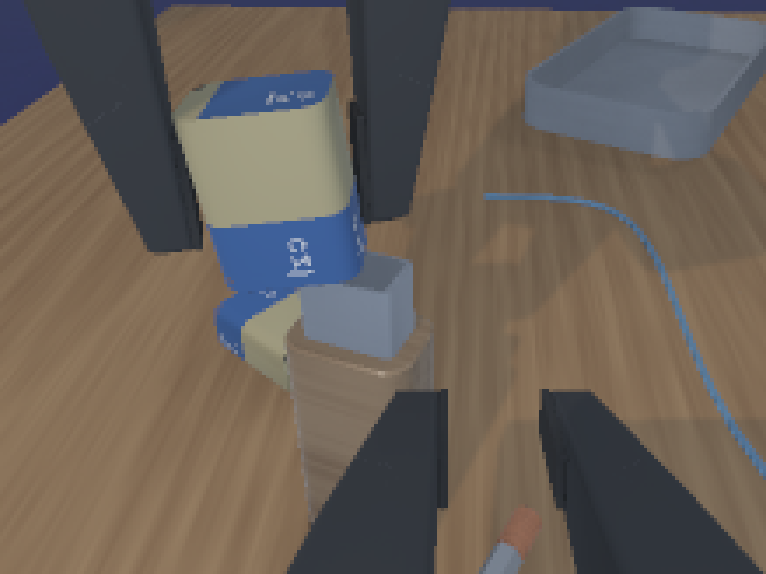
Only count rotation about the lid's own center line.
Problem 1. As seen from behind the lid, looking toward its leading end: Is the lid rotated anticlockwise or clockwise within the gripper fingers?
clockwise

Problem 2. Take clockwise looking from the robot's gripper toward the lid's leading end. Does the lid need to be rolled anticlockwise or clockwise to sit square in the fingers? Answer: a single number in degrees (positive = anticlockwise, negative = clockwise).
16
